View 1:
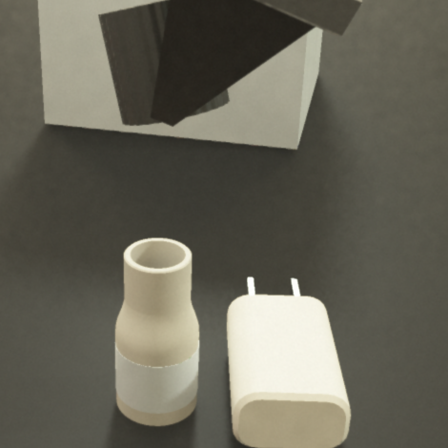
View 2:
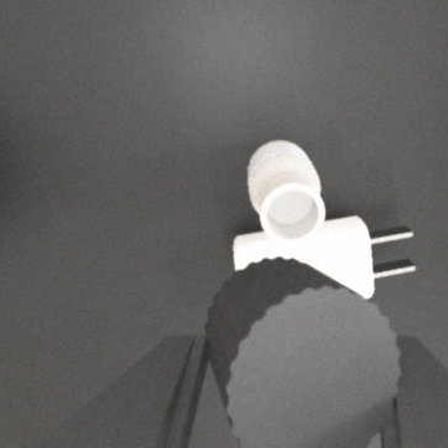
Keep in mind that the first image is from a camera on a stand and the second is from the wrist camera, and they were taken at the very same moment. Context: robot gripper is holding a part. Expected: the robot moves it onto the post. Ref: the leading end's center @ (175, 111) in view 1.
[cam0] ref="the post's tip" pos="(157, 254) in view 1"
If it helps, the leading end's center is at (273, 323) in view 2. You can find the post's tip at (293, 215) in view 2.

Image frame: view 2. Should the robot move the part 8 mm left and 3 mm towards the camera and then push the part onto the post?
No. That move goes the wrong way. Tilt the part's tail end 13 degrees left and 12 degrees away from the camera, pivoting on its leading end. Shift the part 8 mm right and 3 mm towards the camera. Then push it straight on.
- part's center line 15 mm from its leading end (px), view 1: (160, 39)
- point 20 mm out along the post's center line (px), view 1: (158, 176)
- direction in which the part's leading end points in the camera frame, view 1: [0.21, 0.95, 0.23]
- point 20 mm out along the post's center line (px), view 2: (303, 248)
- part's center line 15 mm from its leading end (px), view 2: (301, 357)
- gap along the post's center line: 39 mm
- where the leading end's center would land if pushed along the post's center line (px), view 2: (263, 234)
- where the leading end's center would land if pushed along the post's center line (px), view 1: (172, 272)

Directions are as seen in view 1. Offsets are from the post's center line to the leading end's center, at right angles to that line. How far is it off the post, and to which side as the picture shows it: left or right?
4 mm to the right
